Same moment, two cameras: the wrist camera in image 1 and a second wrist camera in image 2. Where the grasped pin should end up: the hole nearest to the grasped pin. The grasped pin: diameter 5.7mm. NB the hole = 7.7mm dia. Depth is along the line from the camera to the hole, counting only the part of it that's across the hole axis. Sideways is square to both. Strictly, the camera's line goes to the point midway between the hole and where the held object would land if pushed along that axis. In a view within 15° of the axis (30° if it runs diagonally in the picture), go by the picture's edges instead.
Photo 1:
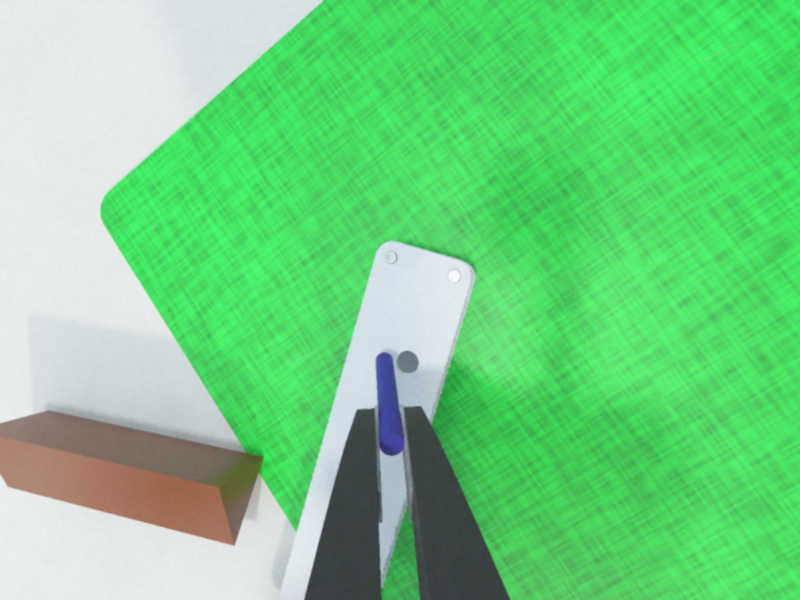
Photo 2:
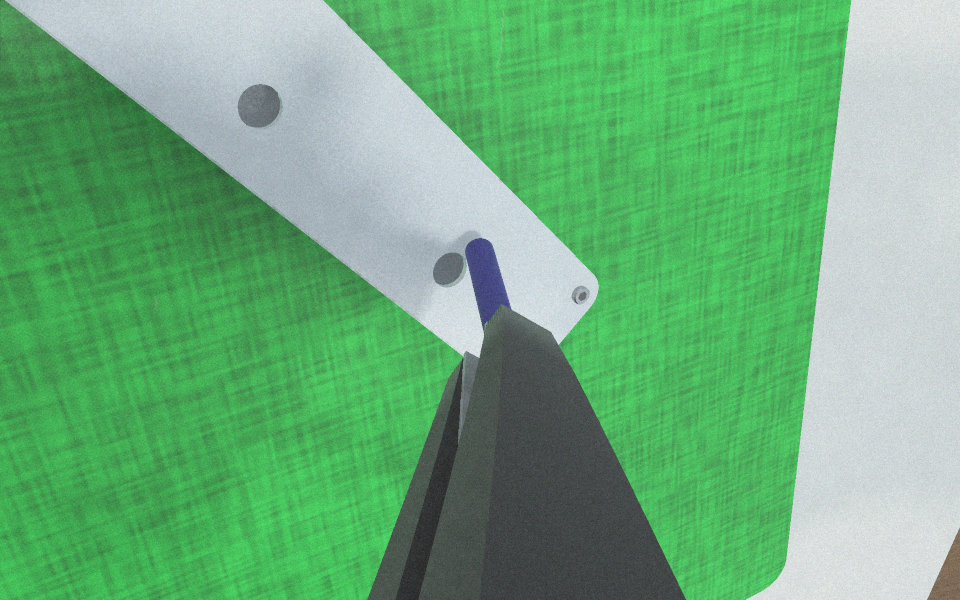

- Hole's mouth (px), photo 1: (407, 362)
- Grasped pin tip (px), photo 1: (384, 360)
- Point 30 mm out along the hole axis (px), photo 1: (385, 377)
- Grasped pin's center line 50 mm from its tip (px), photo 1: (391, 444)
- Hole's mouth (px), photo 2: (450, 270)
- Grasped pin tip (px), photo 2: (479, 250)
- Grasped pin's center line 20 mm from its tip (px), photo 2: (493, 304)
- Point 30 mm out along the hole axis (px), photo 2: (525, 331)
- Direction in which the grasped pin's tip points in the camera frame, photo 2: [-0.12, -0.53, 0.84]
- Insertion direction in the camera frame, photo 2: [-0.47, -0.39, 0.79]
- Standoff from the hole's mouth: 4.8 mm
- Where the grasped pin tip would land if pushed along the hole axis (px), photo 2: (468, 242)
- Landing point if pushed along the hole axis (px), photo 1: (387, 358)
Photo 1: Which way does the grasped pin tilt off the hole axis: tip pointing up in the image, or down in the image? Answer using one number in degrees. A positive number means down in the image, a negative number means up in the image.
-15
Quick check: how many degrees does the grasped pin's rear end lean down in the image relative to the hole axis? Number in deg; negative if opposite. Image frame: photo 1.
15
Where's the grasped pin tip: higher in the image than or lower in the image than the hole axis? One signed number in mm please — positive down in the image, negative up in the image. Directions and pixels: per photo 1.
-1.1
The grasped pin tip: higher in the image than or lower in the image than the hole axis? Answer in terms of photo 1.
Higher
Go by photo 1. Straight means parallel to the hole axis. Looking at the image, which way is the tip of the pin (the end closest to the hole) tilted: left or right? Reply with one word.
left
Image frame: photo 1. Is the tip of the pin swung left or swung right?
It's swung left.
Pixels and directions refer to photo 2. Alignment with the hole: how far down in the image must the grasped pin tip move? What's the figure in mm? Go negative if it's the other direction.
6.7
